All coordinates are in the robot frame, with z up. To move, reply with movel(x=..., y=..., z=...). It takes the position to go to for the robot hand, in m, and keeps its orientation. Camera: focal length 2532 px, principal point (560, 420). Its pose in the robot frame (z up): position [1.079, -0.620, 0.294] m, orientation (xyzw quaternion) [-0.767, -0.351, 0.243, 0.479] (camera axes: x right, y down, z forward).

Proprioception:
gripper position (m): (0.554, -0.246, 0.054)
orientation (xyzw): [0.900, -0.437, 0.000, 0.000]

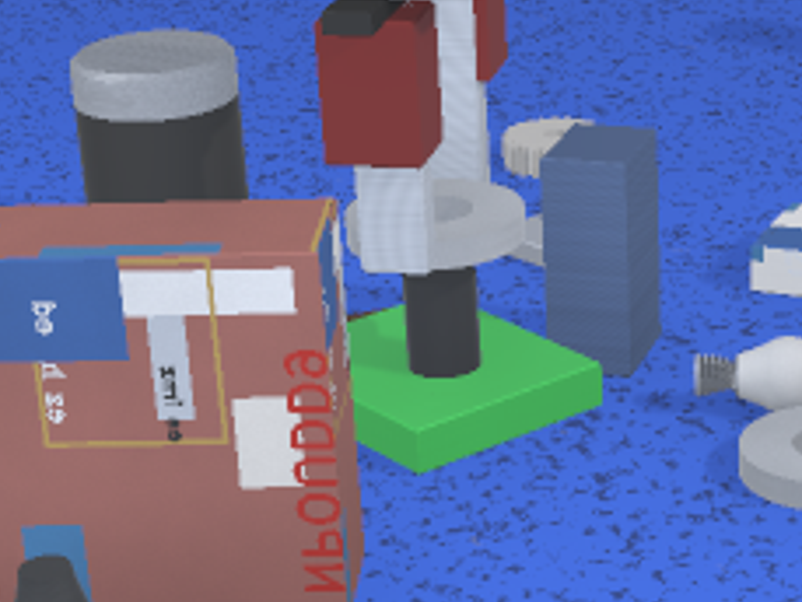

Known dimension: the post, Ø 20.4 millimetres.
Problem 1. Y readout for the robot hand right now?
-0.246 m
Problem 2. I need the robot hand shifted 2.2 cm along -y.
movel(x=0.554, y=-0.268, z=0.054)
